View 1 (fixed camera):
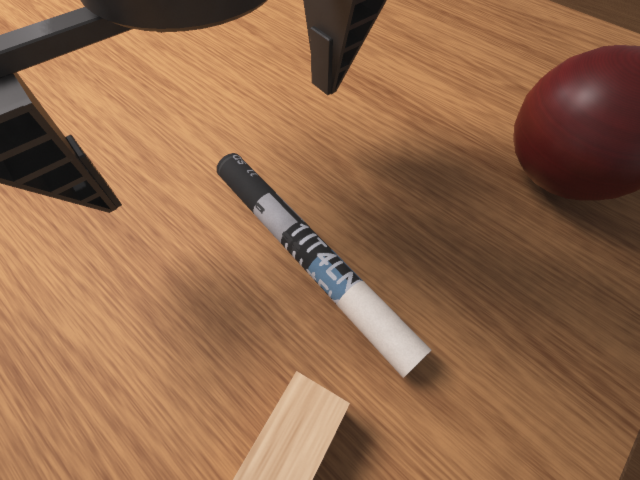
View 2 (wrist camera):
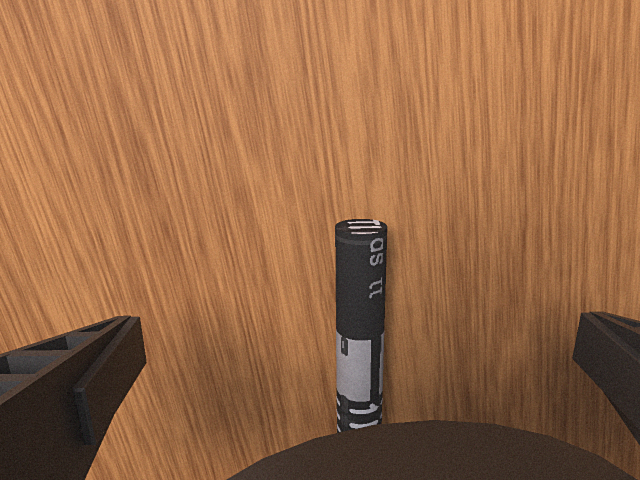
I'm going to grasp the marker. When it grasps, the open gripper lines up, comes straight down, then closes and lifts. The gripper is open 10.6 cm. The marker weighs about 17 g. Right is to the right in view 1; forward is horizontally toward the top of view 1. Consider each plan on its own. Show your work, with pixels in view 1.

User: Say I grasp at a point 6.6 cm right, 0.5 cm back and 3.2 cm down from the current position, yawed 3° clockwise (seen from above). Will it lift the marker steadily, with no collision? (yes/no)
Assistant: Open fingertips: (281, 242) and (440, 148)
Their height above the table: 1.2 cm
Way in: clear.
The fingers overlap it by 0.4 cm from their tips.
They meet a corner or a slope.
That's too steep for friction to hold.
Answer: no

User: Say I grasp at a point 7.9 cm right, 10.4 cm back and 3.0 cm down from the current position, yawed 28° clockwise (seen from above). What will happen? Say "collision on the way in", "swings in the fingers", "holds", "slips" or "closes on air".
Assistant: Open fingertips: (281, 425) and (549, 366)
Their height above the table: 1.3 cm
Way in: a finger hits the mallet at (276, 444).
Answer: collision on the way in

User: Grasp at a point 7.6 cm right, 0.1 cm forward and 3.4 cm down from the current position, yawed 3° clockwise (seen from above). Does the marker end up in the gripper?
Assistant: Open fingertips: (301, 233) and (453, 142)
Their height above the table: 1.0 cm
Way in: a finger hits the marker at (289, 220).
Answer: No

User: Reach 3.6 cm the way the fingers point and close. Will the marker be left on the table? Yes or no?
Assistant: Open fingertips: (150, 241) and (319, 143)
Their height above the table: 0.8 cm
Way in: clear.
The fingers overlap it by 0.9 cm from their tips.
Width at the pads: 1.6 cm
Once gripped, the pads press on it head-on.
Weight: about 17 g
Center of mass: (309, 249), 5.3 cm horizontally from the middle of where it's gripped
The pads can hold that.
Answer: No
